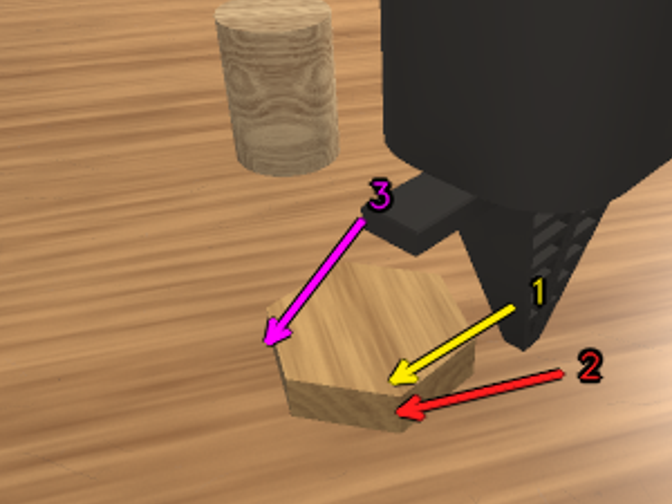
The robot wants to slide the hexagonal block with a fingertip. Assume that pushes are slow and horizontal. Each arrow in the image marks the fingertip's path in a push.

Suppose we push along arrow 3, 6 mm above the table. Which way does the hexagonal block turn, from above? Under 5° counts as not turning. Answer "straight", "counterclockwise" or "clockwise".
counterclockwise
